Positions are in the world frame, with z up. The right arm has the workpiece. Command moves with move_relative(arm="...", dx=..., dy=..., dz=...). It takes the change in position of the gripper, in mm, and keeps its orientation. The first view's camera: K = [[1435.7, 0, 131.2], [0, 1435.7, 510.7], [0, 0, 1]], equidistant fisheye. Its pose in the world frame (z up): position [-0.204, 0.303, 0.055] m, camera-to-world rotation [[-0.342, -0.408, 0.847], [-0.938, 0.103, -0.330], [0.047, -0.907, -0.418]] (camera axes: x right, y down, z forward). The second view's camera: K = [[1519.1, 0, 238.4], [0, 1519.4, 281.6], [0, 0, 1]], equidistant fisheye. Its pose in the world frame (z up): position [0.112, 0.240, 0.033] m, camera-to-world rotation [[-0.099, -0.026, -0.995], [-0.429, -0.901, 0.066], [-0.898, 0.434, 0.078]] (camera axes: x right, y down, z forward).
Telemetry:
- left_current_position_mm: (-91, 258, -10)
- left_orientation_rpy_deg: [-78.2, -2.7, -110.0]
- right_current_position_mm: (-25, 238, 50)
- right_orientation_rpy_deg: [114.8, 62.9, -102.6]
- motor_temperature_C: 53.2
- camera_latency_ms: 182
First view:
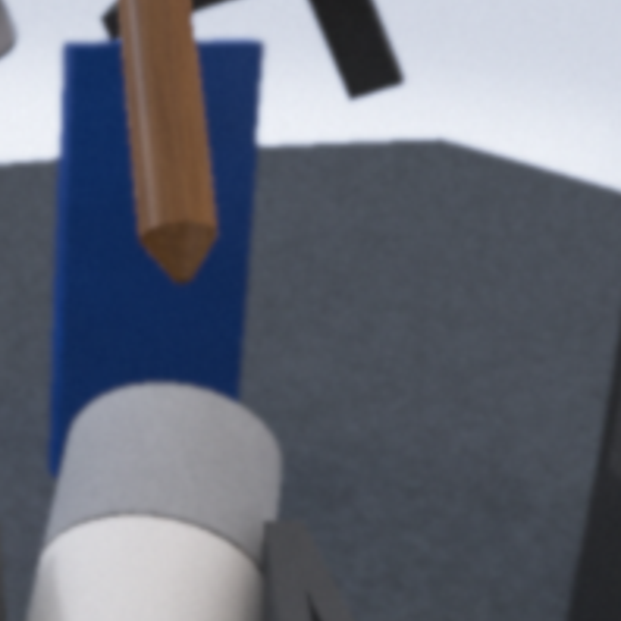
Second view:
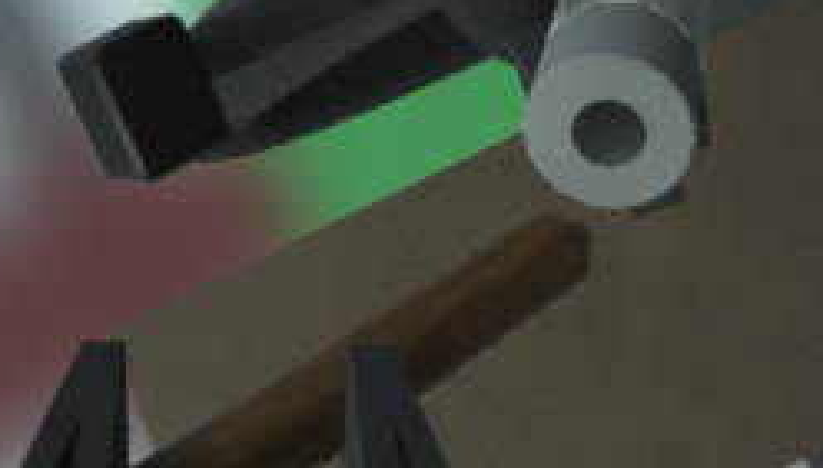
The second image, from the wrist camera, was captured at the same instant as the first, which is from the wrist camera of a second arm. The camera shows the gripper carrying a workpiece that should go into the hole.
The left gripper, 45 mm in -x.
move_relative(arm="left", dx=-45, dy=0, dz=0)
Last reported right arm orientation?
[114.8, 62.9, -102.6]
